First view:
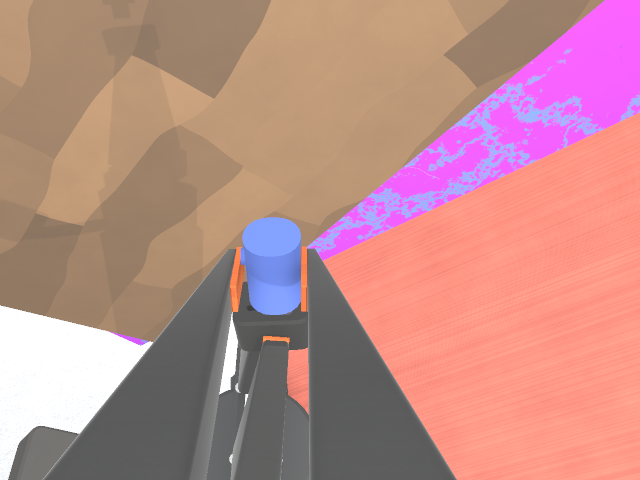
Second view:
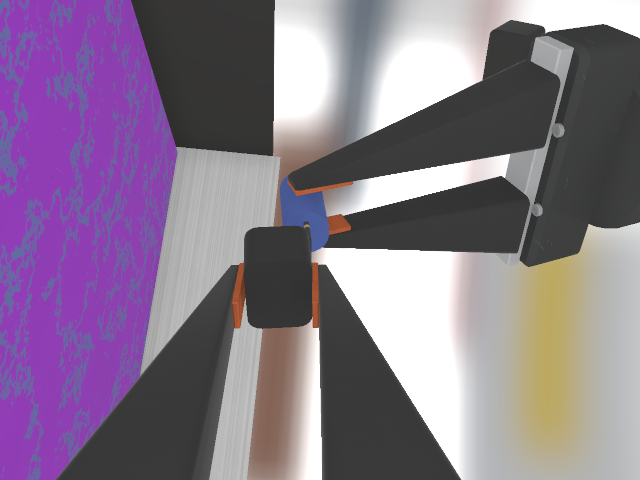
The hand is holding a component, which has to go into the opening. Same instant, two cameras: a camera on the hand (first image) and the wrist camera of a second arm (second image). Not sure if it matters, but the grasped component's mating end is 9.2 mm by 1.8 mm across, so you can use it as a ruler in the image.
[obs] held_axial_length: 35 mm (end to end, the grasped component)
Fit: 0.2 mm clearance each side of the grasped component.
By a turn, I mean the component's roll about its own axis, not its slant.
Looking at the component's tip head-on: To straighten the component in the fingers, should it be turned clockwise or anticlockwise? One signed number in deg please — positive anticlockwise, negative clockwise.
0.0
